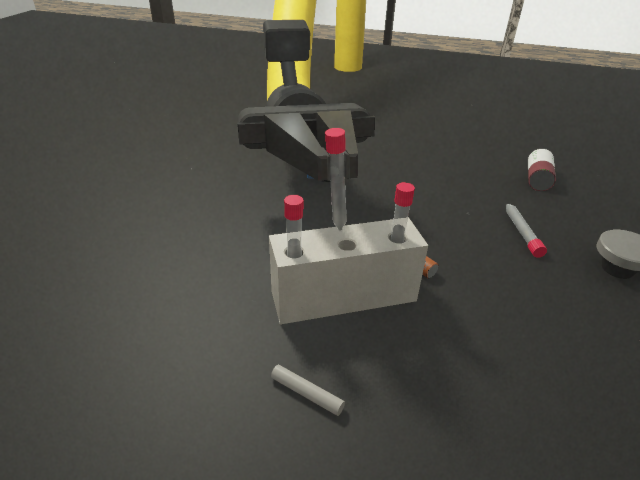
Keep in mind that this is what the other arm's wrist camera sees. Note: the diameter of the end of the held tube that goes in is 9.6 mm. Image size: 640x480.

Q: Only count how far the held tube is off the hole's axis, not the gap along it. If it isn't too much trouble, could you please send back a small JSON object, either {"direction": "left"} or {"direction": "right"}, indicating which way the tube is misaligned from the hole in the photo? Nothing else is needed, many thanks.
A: {"direction": "left"}
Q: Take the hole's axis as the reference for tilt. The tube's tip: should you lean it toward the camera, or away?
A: toward
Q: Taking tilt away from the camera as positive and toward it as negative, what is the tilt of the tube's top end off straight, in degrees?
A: -2°
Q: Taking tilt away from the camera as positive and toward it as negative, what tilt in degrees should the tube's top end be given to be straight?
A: +2°
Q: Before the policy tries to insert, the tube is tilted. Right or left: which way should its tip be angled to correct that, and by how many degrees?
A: Left, 5 degrees
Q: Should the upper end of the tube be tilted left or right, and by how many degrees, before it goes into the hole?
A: Right, 5 degrees
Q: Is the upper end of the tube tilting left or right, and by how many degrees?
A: Left, 5 degrees
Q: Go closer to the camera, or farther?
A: Closer.
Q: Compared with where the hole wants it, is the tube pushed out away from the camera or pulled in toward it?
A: Pushed out
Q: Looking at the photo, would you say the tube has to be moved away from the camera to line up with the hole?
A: No
